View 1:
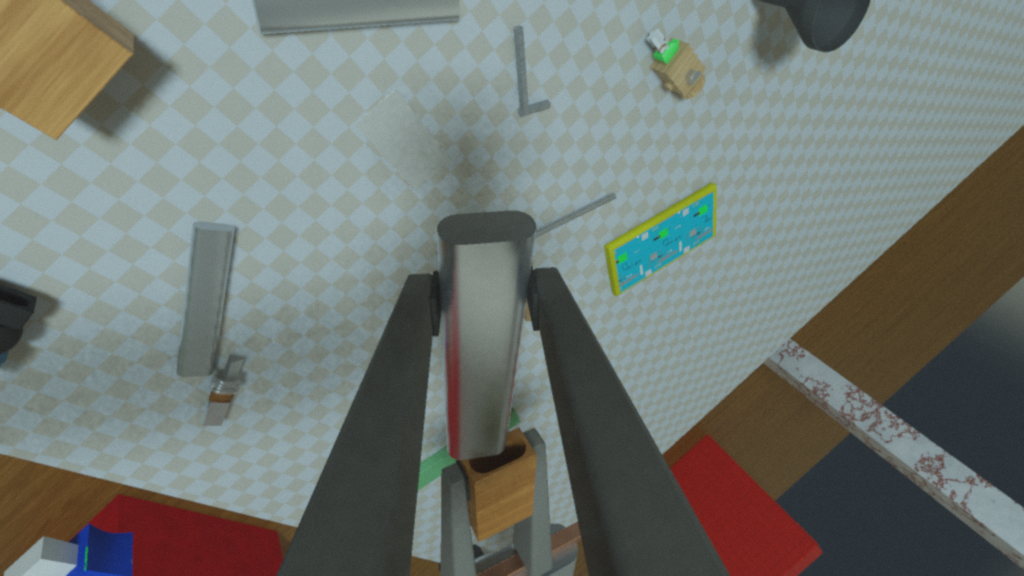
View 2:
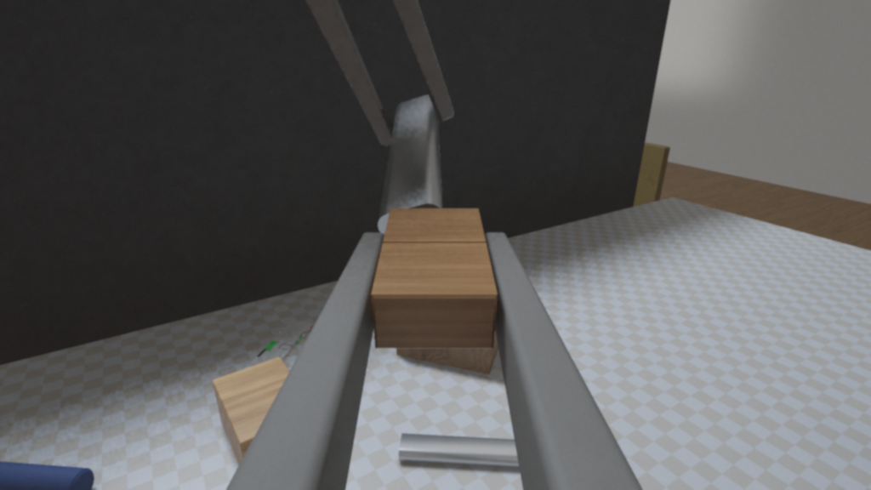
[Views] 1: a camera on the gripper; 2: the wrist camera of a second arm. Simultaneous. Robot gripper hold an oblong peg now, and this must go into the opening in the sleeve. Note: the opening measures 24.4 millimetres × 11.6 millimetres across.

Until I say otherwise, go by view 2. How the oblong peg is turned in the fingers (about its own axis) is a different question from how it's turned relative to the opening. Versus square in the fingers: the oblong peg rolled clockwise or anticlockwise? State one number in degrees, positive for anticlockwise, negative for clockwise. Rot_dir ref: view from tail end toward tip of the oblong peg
+6
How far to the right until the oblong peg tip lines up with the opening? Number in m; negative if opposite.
+0.0082
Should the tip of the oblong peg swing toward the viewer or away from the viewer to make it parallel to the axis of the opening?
Toward
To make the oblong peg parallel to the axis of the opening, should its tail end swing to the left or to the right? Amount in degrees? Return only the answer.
Right, 1°
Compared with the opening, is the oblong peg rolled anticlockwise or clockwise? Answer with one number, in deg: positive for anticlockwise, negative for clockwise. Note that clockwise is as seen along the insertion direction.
-17
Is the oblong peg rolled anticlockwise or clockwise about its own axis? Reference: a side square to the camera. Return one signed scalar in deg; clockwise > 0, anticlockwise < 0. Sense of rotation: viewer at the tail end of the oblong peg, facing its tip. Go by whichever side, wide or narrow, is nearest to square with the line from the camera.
+21
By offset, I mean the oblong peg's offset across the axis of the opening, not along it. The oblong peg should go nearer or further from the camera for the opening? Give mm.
Nearer, 2.1 mm.
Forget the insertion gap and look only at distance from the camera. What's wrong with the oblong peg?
Too far from the camera.
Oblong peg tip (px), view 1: (476, 444)
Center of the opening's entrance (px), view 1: (497, 453)
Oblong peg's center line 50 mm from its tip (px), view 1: (480, 377)
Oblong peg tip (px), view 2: (410, 221)
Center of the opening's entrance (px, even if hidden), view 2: (434, 229)
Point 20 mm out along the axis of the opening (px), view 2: (434, 206)
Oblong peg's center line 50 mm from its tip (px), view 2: (413, 159)
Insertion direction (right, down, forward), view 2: [0.00, 0.45, -0.89]
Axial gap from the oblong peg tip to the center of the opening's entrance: 0.0101 m
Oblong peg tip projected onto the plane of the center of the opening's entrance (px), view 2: (408, 233)
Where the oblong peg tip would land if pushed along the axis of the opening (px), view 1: (477, 459)
